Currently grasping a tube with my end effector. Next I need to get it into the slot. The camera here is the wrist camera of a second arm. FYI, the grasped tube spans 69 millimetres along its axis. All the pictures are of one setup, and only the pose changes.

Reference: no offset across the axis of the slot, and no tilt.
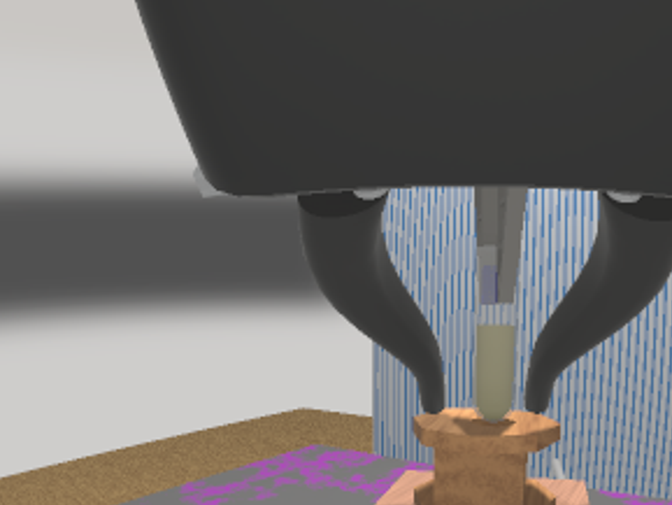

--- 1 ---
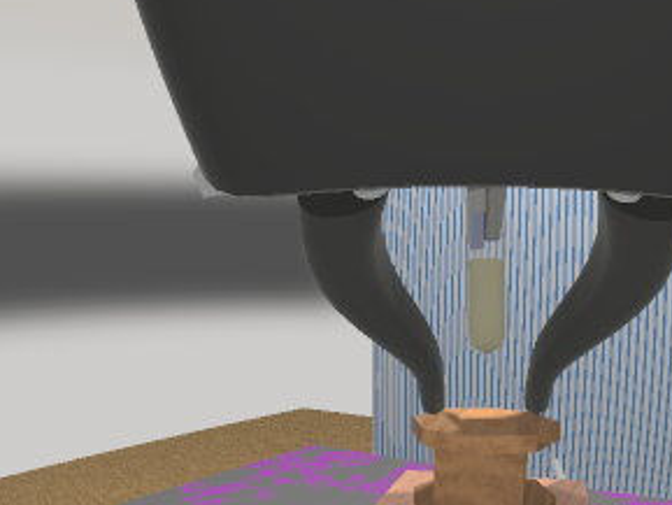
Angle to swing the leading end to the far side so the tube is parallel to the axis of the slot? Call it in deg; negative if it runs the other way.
9
